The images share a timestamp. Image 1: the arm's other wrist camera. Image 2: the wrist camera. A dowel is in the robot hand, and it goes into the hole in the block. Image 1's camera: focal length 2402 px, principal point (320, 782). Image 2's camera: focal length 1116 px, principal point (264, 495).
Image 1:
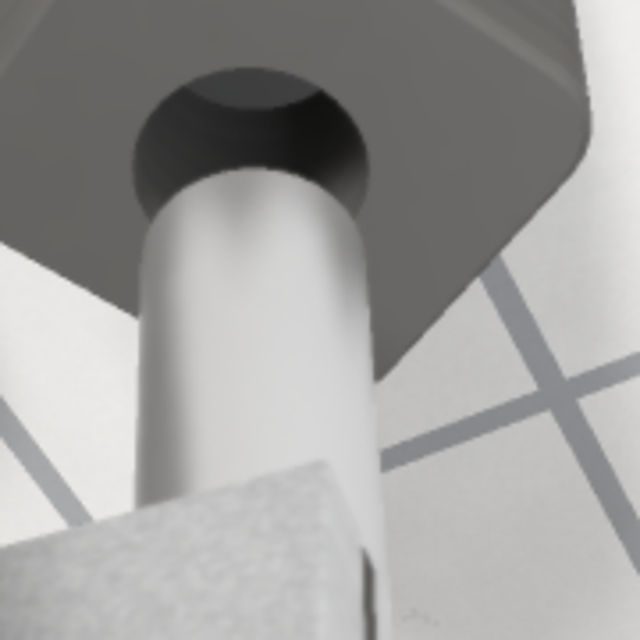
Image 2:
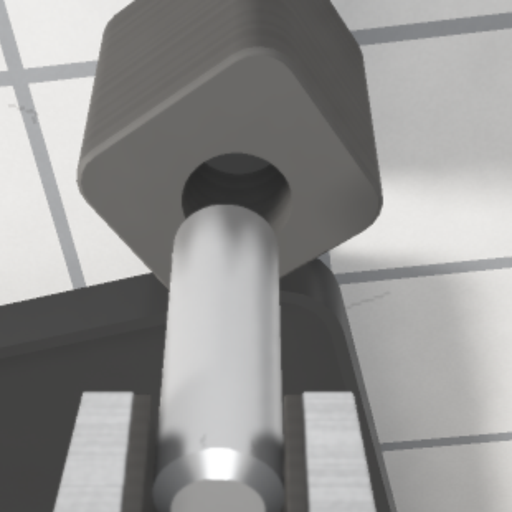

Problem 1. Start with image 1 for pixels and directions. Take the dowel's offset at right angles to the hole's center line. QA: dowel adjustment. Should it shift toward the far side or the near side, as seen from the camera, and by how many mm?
Far side, 2 mm
